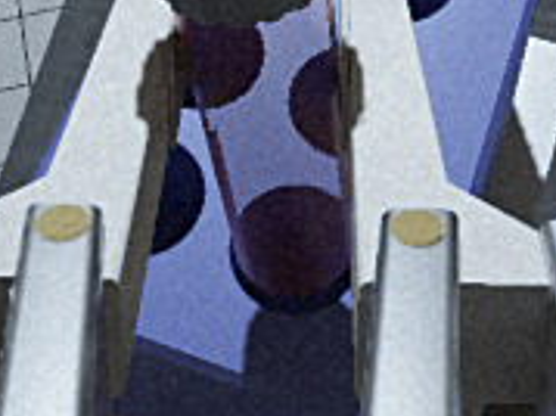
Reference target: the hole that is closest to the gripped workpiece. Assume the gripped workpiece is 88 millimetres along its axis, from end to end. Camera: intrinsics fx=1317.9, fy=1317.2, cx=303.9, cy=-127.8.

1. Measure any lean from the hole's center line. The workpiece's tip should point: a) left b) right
a
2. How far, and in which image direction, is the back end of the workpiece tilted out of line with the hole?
2° to the left
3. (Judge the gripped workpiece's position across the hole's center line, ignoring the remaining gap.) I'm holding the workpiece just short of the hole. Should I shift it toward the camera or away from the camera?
I should shift it away from the camera.
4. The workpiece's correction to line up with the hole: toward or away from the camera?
Away
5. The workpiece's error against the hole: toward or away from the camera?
Toward
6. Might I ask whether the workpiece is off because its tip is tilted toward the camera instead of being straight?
Yes
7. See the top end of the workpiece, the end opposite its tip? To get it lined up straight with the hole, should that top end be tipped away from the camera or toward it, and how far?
Toward the camera, 5 degrees.
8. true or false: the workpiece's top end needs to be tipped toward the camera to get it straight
true
